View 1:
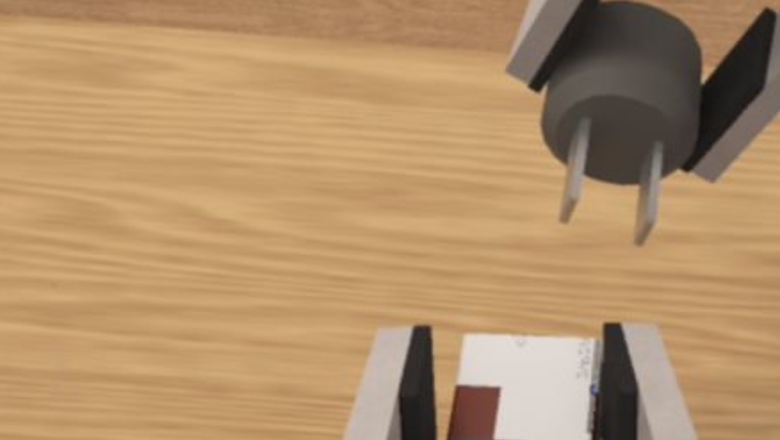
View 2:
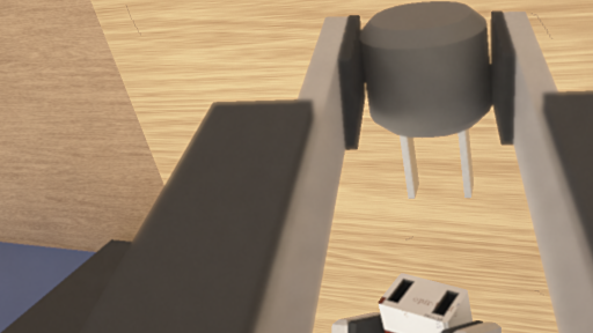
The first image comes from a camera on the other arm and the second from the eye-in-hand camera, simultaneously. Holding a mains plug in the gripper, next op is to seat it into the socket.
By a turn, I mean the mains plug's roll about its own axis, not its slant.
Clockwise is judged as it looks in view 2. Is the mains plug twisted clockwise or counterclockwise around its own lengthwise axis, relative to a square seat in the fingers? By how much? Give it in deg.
Clockwise, 9 degrees

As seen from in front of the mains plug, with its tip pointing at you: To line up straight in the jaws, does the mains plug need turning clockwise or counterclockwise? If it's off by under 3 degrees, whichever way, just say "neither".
Clockwise

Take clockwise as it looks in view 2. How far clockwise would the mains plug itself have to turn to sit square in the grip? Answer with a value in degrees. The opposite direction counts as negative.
-9
